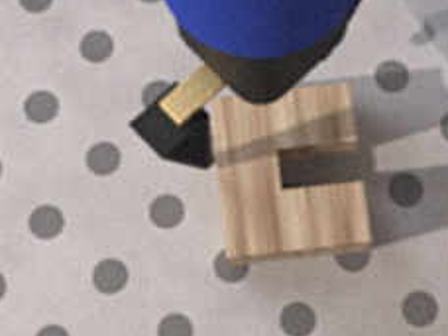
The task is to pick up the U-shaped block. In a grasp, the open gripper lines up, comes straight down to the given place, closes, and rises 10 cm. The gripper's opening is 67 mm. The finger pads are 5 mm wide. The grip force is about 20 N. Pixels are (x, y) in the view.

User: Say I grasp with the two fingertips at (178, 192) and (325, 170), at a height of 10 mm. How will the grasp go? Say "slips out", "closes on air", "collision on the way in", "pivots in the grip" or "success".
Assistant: success
